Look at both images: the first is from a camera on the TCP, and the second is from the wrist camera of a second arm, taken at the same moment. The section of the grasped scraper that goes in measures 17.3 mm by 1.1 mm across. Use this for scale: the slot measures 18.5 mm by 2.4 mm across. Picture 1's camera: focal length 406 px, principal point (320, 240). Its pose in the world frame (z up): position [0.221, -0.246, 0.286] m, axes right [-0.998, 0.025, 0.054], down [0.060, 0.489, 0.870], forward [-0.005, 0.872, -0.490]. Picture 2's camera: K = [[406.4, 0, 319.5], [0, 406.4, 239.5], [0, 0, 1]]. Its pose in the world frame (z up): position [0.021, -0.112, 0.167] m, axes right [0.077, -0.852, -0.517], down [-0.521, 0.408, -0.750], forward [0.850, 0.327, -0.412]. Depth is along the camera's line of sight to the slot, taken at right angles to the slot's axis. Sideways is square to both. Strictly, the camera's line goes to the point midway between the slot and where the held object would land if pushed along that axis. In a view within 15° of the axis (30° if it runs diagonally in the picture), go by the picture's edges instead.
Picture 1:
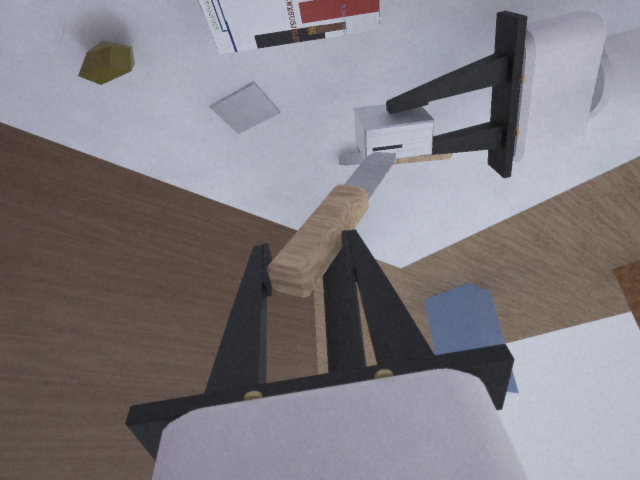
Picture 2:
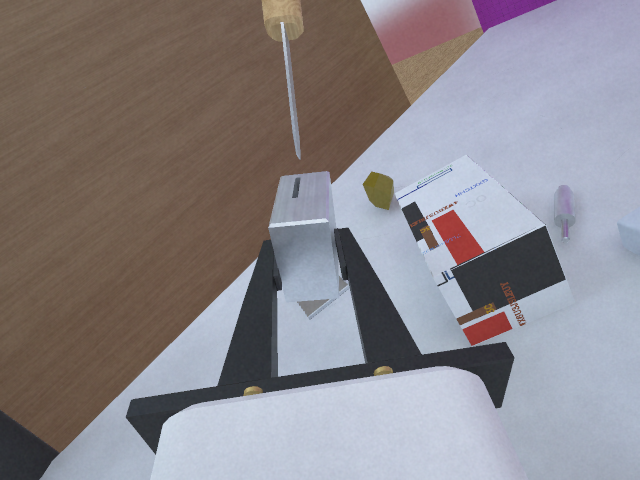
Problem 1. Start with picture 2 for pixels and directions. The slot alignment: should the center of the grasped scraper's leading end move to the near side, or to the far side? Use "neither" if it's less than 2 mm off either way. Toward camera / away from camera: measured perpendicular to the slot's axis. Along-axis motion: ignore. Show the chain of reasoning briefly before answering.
Picture 2: tip at (298, 156), slot at (296, 187)
Picture 1: tip at (385, 152), slot at (387, 147)
Let g be the gap along the axis, d the offset away from picture 2's camera, and s the offset to the right in picture 2
s ≈ 3.0 mm
In picture 2 it looks 12.0 mm out along the axis: 0.9 g + 0.44 d = 12.0
In picture 1 it looks -2.3 mm across the axis (right is positive): -0.95 d + 0.32 s = -2.3
Solving: g = 11.7 mm, d = 3.4 mm
=> near side
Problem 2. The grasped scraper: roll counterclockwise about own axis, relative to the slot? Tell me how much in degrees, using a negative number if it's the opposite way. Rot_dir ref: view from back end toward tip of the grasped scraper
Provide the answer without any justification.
3
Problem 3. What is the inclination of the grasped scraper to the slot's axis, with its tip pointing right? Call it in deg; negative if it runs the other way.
-4
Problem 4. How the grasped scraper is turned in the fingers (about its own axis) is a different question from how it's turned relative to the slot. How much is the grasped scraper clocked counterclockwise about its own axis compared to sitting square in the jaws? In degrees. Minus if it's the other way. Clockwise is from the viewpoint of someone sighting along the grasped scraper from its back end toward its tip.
0
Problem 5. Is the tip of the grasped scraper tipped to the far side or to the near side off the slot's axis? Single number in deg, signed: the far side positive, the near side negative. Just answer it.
-31
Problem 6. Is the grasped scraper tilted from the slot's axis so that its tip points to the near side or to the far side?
near side
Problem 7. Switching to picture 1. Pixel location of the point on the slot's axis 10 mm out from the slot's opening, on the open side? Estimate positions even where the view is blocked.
(391, 154)
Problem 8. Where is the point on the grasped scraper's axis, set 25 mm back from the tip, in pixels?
(370, 172)
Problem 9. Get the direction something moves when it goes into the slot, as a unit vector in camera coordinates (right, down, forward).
[-0.10, -0.59, 0.80]
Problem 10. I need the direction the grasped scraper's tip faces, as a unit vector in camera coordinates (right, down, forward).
[0.44, -0.58, 0.69]
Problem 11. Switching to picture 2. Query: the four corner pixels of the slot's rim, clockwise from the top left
(295, 177), (300, 177), (297, 197), (291, 198)
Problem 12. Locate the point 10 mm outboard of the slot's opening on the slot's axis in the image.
(292, 165)
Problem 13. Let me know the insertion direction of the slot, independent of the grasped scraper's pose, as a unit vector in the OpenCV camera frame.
[0.13, 0.82, 0.56]
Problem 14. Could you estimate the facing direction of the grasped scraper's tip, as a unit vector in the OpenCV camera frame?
[0.11, 0.99, 0.04]
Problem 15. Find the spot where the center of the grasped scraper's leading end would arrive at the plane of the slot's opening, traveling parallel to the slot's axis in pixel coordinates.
(302, 182)
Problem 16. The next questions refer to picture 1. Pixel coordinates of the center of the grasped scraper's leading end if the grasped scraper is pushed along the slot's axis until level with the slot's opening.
(381, 144)
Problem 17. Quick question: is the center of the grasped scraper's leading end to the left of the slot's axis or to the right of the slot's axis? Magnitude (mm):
2.4 mm left
